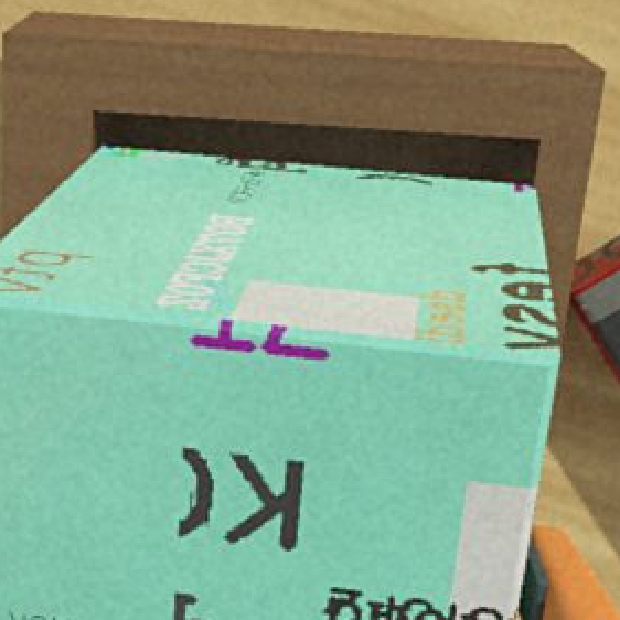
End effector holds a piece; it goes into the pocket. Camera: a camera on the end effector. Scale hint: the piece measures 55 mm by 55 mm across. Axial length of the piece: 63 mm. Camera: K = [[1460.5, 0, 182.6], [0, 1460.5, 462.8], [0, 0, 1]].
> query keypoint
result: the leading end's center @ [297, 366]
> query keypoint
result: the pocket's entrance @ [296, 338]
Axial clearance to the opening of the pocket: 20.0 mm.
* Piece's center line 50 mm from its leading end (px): [244, 533]
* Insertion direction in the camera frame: [0.06, -0.39, 0.92]
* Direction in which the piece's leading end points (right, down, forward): [0.18, -0.41, 0.89]
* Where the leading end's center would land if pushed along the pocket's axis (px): [294, 322]
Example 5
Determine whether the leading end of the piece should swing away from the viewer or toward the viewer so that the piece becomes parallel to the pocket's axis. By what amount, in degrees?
Away, 1 degree
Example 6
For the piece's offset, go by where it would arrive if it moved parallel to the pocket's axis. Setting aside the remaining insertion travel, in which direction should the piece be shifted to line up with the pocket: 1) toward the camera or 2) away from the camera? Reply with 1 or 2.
2
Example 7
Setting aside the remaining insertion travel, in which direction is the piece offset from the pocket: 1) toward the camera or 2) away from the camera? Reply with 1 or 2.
1
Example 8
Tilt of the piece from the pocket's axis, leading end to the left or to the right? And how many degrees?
Right, 7 degrees
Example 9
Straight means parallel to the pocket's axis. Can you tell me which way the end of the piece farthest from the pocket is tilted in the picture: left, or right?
Left
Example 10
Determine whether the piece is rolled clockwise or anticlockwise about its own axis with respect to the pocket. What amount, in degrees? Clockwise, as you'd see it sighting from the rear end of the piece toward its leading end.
0 degrees
